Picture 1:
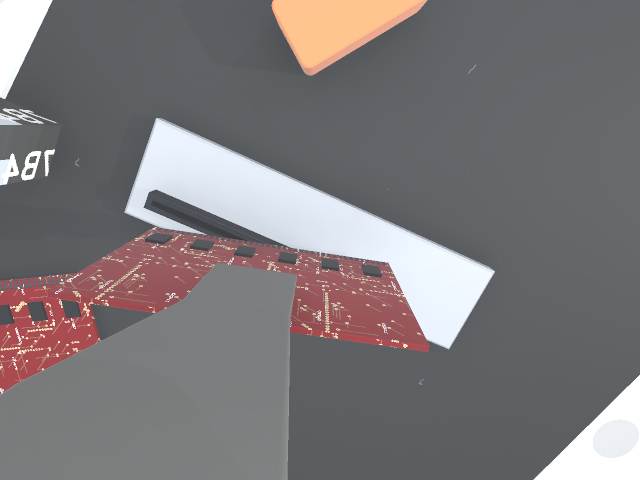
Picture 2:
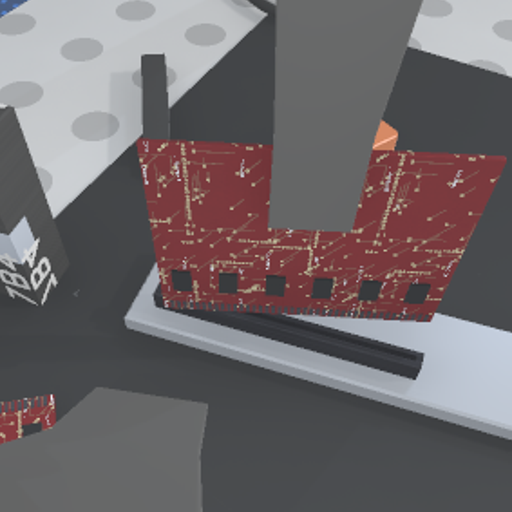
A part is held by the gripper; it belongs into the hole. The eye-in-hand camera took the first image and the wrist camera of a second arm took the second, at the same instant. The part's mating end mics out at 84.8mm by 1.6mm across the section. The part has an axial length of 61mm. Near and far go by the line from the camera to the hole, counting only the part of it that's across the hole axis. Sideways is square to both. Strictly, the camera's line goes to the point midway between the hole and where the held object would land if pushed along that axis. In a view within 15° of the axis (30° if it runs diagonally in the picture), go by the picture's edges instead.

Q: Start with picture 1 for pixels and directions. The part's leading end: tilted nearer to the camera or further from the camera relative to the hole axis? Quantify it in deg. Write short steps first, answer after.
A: If it were straight, the part would be seen about 17° from end-on
It's seen about 17° from end-on
Its rear end leans 17 - 17 = 0°
Final answer: 0°

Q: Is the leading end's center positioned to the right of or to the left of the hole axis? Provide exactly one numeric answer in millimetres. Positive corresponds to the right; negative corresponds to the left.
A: 2.9

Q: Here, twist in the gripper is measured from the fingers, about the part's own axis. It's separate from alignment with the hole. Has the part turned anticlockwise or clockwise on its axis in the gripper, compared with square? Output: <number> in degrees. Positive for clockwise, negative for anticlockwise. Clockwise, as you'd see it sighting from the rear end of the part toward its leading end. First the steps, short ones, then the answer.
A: Across its leading end, its midline runs from x=160, y=229 to x=382, y=263
Square in the fingers, that would run from x=160, y=229 to x=382, y=263
So it's rolled about 0°
Final answer: 0

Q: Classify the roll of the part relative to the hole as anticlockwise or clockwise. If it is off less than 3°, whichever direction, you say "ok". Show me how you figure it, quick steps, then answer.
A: Across its leading end, its midline runs from x=160, y=229 to x=382, y=263
Matched to the hole, that would run from x=166, y=201 to x=373, y=290
So it's rolled about 15° anticlockwise
Final answer: anticlockwise

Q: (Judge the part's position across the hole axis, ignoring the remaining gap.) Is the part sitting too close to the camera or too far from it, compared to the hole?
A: Too close
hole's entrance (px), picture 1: x=262, y=250
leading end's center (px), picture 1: x=272, y=246
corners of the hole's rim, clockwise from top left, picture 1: x=156, y=202, x=364, y=290, x=361, y=295, x=155, y=206
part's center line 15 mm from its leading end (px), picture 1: x=267, y=259
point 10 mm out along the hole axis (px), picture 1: x=258, y=258
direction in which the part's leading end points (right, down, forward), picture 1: [-0.01, -0.26, 0.96]
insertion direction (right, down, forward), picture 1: [-0.01, -0.26, 0.96]
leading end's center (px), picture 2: x=296, y=313
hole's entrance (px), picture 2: x=284, y=322
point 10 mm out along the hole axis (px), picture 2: x=287, y=302
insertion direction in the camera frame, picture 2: [-0.01, 0.52, 0.86]
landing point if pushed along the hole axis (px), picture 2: x=296, y=316
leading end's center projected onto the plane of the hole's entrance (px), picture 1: x=273, y=245
